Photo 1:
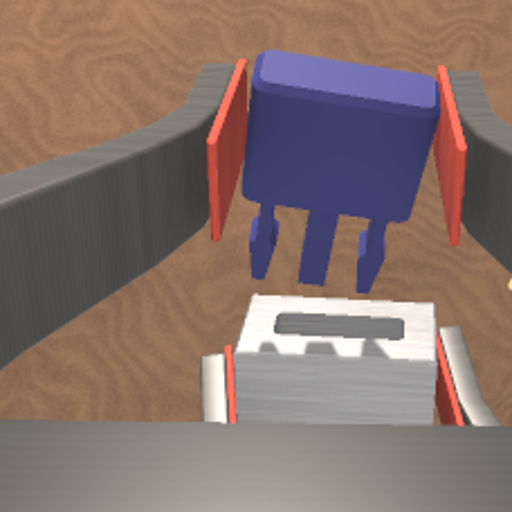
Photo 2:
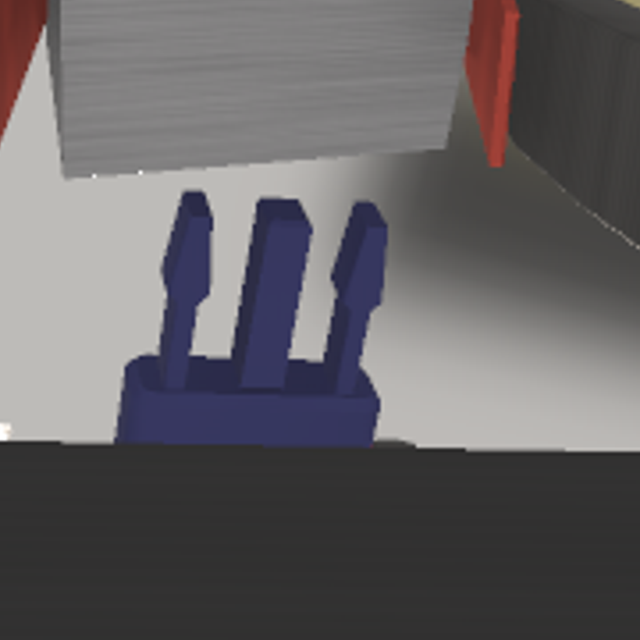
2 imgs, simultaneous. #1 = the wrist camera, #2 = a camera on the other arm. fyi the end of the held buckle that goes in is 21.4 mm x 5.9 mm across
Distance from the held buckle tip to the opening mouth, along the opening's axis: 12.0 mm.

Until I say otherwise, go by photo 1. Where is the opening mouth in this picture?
(339,325)

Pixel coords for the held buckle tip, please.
(311,272)

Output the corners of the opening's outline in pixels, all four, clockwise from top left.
(277,311), (404,318), (404,340), (272,334)

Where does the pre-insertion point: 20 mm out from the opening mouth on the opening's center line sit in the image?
(342,223)

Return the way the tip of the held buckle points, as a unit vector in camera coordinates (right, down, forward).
[-0.18, 0.69, 0.70]

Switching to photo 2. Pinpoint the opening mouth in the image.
(241,98)

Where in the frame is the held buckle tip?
(285,208)

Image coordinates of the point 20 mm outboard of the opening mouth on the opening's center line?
(228,249)

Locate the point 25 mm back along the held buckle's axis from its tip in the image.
(245,432)

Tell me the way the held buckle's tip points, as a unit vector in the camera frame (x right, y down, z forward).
[0.17, -0.93, -0.32]

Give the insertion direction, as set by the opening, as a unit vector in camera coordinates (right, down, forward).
[0.10, -0.76, -0.64]

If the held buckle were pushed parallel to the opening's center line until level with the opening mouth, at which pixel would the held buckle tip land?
(296,115)

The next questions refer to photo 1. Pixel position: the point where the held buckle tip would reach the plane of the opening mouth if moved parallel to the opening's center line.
(311,333)

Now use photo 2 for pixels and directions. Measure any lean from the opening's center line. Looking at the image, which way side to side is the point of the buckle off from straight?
Right

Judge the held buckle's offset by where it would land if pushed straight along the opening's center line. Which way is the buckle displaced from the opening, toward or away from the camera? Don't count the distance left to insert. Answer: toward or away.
toward

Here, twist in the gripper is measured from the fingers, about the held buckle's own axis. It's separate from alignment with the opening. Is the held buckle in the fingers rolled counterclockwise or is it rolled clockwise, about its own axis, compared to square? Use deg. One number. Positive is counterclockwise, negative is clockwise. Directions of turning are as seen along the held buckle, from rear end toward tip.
-2

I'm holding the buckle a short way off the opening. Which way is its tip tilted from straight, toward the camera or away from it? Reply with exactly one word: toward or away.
away

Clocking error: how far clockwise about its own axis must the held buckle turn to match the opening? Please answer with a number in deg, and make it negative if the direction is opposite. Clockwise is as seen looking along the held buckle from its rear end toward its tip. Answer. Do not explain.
3

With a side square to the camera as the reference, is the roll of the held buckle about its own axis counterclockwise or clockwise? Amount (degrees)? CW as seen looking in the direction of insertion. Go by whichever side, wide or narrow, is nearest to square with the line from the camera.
clockwise, 16°

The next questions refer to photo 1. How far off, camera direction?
2.4 mm too close to the camera.
